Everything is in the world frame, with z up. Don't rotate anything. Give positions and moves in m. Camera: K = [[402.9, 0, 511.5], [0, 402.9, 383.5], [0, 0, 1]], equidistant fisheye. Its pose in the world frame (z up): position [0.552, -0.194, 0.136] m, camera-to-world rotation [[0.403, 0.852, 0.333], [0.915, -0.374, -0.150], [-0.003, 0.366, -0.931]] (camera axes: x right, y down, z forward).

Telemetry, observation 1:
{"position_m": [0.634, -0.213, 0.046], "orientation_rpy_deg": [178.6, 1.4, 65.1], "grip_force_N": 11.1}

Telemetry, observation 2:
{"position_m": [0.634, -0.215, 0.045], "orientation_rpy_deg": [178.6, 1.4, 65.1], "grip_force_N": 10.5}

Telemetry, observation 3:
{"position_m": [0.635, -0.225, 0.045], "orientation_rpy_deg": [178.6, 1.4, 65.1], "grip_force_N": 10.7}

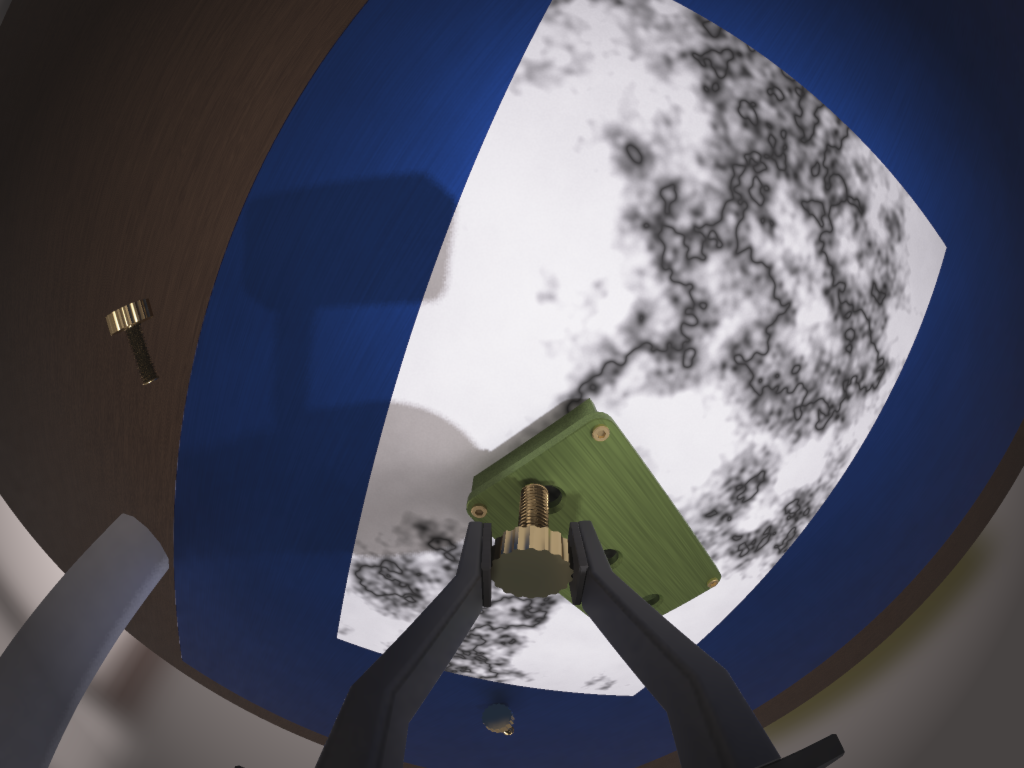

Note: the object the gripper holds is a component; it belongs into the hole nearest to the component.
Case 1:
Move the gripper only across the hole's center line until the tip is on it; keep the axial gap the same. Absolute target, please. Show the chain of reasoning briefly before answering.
Now at [0.635, -0.225, 0.045]
Move by [0.007, 0.002, 0.000]
x: 0.635 + 0.007 = 0.642
y: -0.225 + 0.002 = -0.223
z: 0.045 + 0.000 = 0.045
Final answer: [0.642, -0.223, 0.045]

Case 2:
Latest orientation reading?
[178.6, 1.4, 65.1]
